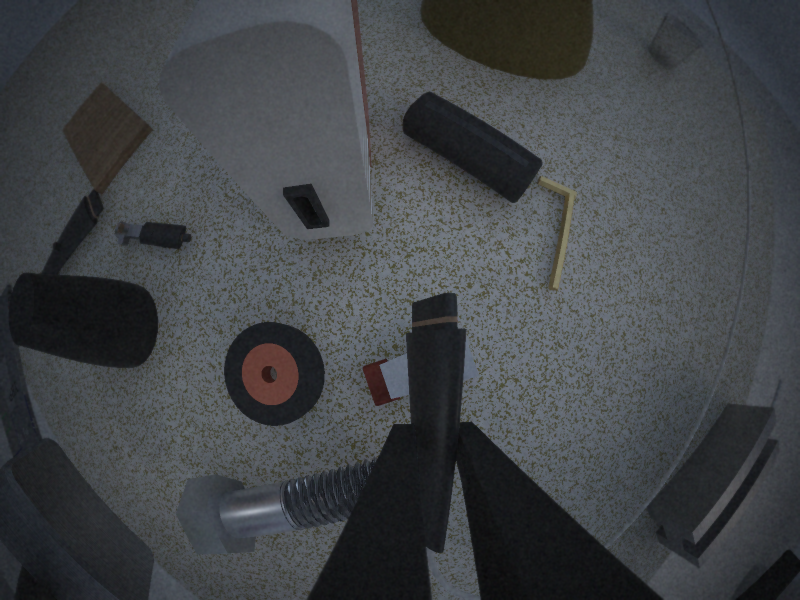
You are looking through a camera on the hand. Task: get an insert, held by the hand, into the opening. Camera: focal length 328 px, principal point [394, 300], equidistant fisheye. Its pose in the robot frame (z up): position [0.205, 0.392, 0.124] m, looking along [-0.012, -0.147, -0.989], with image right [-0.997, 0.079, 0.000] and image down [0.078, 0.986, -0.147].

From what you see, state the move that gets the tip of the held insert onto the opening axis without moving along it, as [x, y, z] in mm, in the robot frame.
[33.5, 0.0, -0.4]

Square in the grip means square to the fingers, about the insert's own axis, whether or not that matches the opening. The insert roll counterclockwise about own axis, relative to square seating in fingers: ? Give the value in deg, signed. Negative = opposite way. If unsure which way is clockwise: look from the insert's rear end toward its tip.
-22

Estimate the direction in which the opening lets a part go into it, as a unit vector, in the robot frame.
[0.00, -1.00, 0.00]

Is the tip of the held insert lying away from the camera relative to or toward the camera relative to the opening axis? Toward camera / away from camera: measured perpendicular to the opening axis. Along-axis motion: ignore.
Toward

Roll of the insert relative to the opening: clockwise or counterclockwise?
Clockwise

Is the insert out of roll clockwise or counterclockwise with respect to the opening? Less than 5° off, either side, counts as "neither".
Clockwise

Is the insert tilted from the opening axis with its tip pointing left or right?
Right

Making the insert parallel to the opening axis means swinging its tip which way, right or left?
Left

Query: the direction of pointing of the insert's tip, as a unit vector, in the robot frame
[-0.08, -1.00, 0.00]

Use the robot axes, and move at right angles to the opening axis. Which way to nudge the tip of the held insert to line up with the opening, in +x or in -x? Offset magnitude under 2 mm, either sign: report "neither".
+x

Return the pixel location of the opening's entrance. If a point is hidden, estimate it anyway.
[308, 213]

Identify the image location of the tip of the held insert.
[432, 298]

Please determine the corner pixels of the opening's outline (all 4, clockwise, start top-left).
[291, 198], [306, 196], [322, 225], [310, 227]

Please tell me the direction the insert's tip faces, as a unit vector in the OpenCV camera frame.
[0.00, -0.99, 0.15]

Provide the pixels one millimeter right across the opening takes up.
3.3

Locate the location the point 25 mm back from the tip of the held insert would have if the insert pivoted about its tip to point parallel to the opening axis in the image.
[440, 391]

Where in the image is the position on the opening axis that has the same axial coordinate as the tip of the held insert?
[310, 308]

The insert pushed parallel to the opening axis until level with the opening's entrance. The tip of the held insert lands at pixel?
[422, 202]
